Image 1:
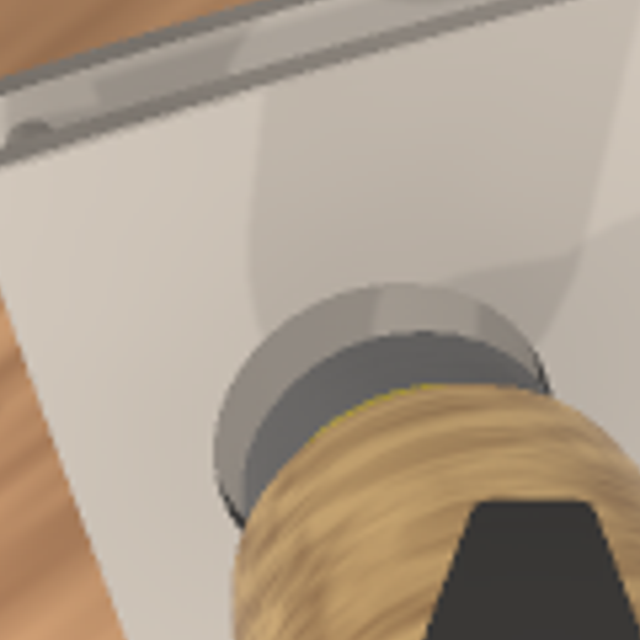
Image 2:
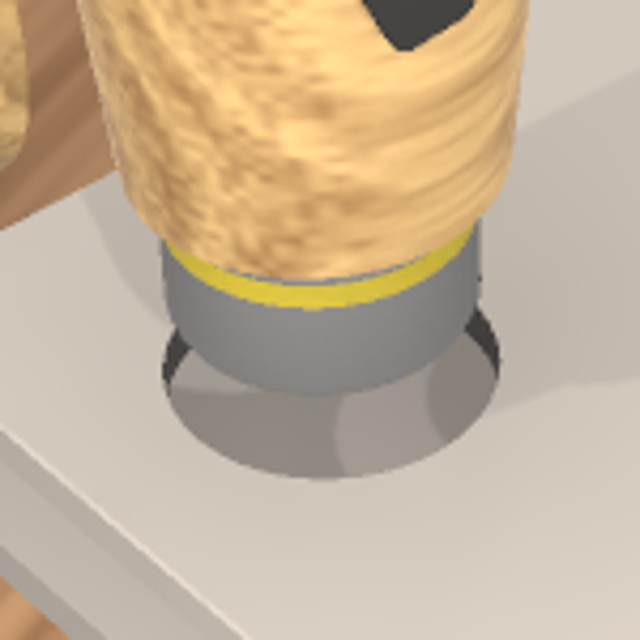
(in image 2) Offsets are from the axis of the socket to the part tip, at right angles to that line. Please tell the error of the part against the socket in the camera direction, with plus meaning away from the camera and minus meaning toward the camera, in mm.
+1 mm
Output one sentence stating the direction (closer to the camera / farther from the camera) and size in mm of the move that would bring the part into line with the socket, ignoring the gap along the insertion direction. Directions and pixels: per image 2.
Move it 1 mm closer to the camera.
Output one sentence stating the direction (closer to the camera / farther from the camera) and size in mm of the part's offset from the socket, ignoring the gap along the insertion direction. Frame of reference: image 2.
The part is 1 mm farther from the camera.
